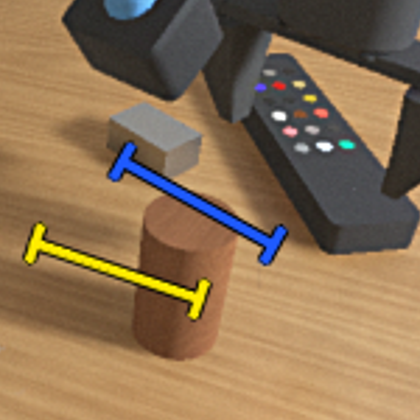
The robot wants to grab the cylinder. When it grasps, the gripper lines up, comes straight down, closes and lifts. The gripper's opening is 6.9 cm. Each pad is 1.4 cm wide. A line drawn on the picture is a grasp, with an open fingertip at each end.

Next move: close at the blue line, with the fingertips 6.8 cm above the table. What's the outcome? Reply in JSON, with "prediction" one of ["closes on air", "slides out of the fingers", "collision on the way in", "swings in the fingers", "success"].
{"prediction": "closes on air"}
